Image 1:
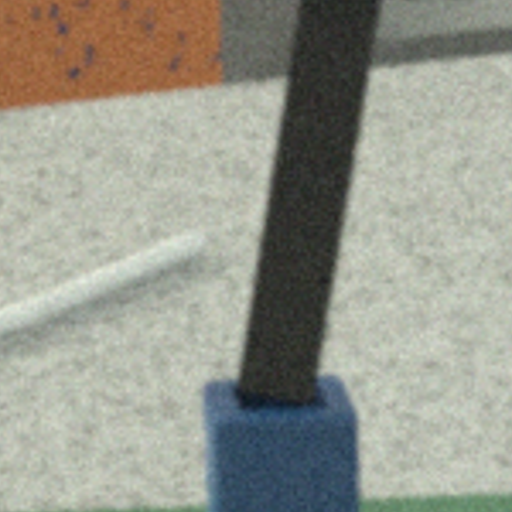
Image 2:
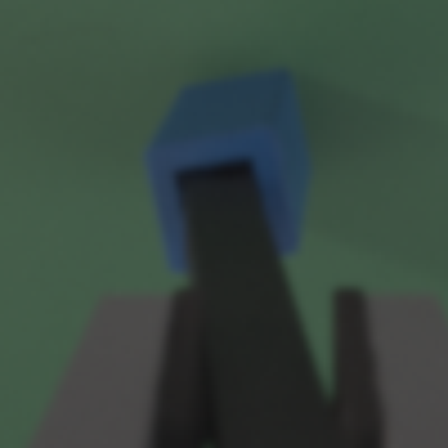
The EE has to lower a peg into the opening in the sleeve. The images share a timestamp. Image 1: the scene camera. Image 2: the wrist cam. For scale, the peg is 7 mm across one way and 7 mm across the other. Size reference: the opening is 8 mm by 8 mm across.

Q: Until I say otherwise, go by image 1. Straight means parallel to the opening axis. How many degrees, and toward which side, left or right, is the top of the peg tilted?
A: 10 degrees, right

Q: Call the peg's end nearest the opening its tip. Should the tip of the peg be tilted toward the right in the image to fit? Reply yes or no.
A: yes

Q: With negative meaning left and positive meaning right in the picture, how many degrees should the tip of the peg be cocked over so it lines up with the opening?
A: 10°

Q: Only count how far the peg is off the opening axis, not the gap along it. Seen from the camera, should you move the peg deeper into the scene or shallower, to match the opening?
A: Deeper
